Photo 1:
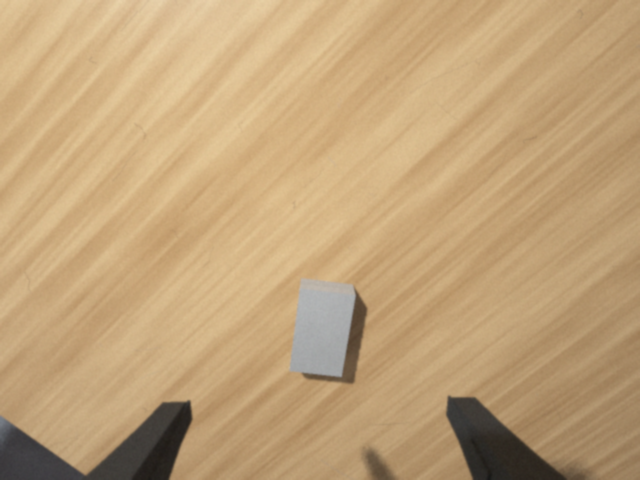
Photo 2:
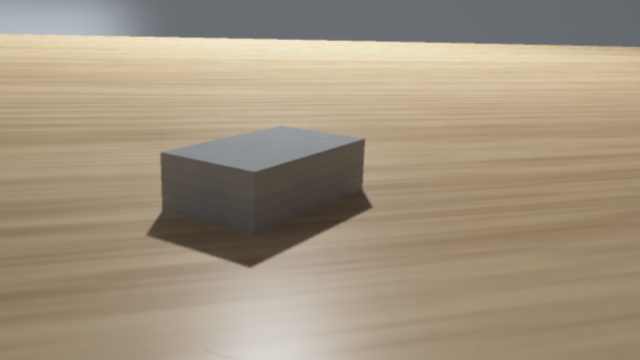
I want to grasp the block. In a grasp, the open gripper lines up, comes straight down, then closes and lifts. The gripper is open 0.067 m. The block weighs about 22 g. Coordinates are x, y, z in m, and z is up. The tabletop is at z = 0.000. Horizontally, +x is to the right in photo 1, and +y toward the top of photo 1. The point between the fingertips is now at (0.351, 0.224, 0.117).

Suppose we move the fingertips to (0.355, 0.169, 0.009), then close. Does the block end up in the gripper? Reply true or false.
true

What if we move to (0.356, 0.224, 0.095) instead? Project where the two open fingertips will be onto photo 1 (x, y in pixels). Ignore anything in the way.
(228, 361) and (437, 358)

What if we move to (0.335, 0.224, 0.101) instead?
(156, 373) and (376, 369)

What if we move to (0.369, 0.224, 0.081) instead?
(274, 337) and (460, 334)

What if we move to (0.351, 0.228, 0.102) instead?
(207, 363) and (430, 360)
